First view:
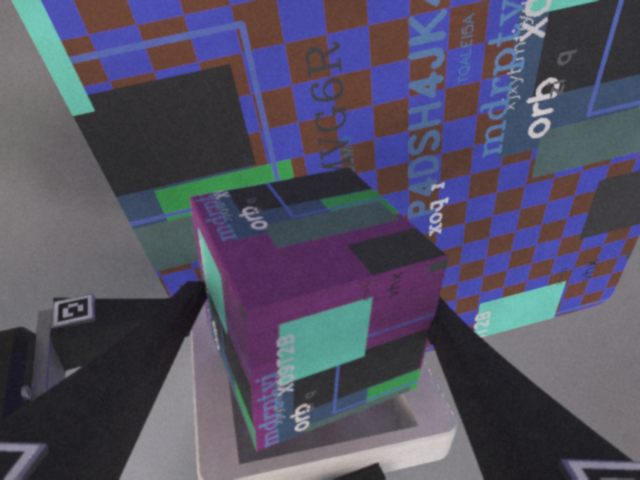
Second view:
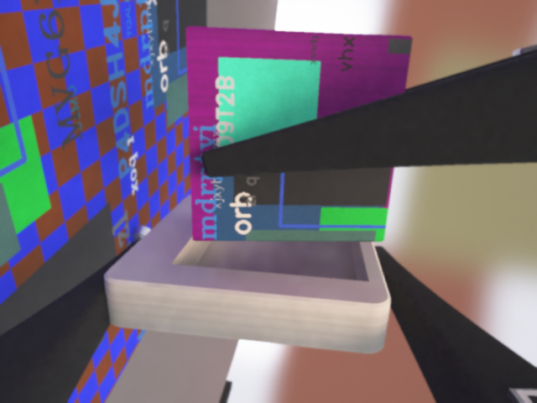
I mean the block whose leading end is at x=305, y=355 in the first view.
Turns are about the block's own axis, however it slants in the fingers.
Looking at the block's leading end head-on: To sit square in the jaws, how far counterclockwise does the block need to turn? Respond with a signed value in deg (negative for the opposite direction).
26
